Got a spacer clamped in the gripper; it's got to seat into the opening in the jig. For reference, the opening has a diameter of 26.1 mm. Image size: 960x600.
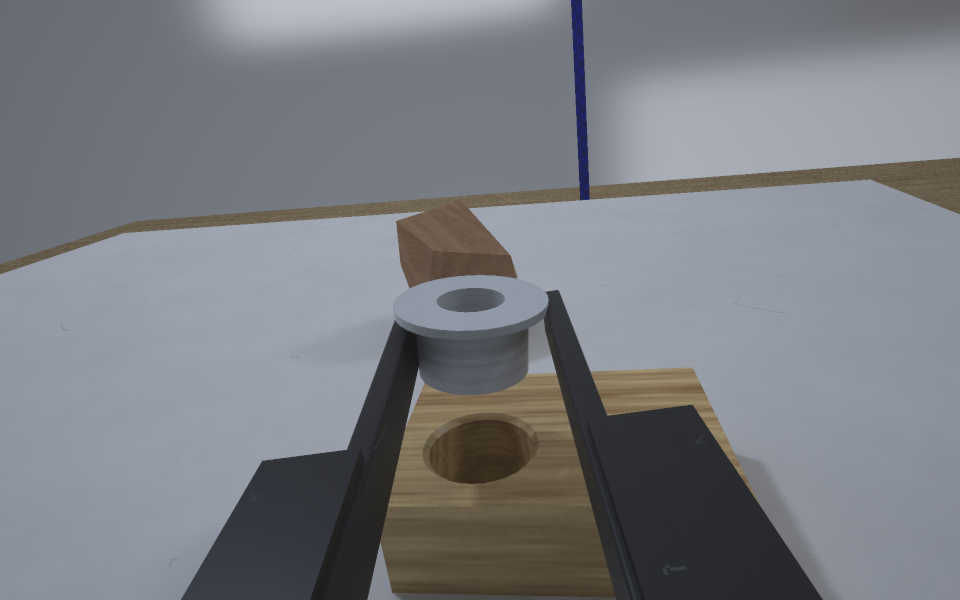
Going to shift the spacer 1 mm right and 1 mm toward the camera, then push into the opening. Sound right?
No. That move goes the wrong way. Tilt the spacer's top 4.1° left, pivoting on its bottom. Move the spacer 1 mm left and 1 mm toward the camera. Then slide it straight in.
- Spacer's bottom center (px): (474, 367)
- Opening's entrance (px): (480, 444)
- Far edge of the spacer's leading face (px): (470, 344)
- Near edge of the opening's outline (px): (484, 478)
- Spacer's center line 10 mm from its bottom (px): (472, 328)
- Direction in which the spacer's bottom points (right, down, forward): [0.04, 0.93, 0.36]
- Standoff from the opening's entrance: 21 mm
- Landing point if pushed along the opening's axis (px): (483, 442)
